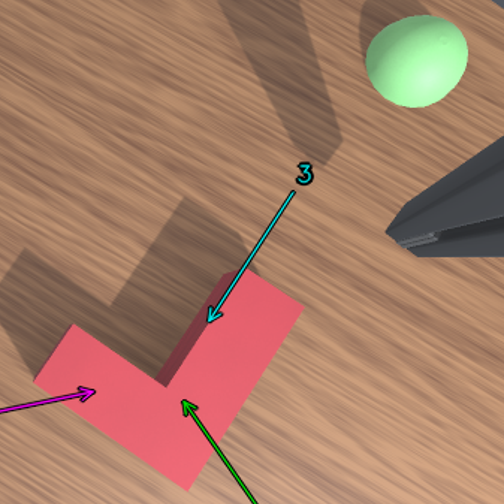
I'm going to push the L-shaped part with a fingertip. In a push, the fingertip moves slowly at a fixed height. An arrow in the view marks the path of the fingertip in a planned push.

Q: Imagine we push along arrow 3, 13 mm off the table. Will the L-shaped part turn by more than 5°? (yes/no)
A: no
